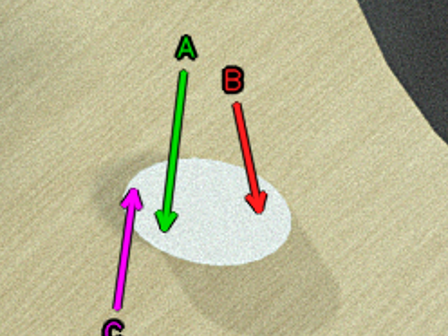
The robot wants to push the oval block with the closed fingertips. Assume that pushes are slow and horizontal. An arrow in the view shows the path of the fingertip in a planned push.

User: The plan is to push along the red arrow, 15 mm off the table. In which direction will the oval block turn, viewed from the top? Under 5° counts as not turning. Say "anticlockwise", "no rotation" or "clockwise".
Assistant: clockwise

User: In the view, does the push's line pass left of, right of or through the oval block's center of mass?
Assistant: Right of it

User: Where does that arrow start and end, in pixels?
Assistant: From (236, 105) to (258, 209)
